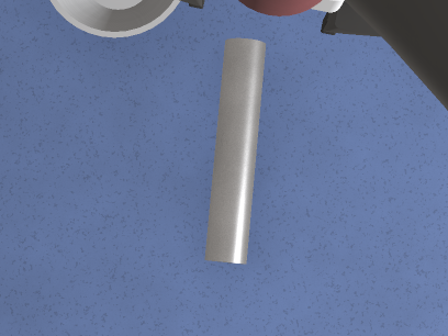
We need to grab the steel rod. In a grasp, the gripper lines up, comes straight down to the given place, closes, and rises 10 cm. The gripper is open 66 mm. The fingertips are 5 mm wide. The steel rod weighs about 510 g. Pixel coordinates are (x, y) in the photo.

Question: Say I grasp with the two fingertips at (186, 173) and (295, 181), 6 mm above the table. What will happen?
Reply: It's held firmly, and lifts cleanly.
